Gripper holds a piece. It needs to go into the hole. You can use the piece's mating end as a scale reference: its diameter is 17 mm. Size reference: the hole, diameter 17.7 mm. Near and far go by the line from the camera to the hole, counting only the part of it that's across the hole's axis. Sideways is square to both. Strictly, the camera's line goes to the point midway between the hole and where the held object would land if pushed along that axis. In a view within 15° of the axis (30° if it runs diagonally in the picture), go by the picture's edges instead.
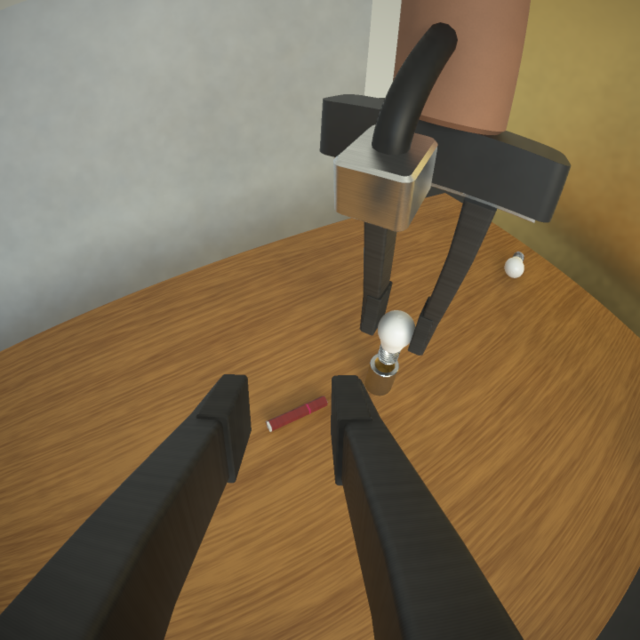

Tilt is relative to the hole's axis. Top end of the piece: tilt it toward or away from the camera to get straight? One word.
away

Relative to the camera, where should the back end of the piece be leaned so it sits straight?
Away from the camera

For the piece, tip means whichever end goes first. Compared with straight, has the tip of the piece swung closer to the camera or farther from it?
farther
